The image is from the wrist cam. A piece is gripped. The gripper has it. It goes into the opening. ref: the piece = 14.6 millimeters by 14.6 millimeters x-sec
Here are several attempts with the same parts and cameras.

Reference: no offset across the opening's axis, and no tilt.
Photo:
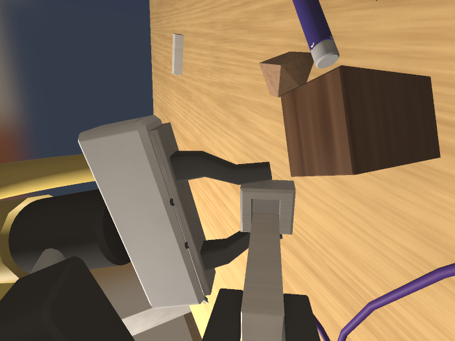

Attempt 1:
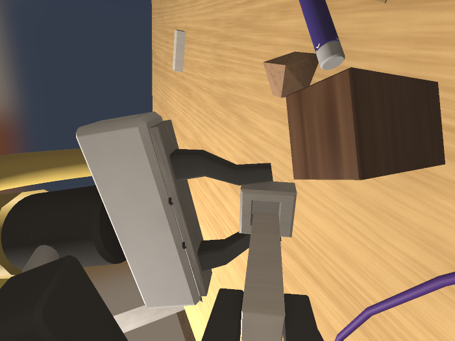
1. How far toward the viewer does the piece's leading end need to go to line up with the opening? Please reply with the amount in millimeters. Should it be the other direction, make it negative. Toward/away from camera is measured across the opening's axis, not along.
0.2
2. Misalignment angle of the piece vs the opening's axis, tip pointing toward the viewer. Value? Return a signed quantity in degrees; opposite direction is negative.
0
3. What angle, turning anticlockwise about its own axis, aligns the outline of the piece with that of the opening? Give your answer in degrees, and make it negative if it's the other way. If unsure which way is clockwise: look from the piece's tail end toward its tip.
0
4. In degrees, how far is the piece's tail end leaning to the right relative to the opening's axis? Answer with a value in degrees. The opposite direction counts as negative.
0
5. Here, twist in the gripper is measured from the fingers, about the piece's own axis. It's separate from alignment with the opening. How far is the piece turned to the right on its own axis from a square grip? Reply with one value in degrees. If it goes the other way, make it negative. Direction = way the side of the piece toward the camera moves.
2
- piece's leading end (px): [265, 223]
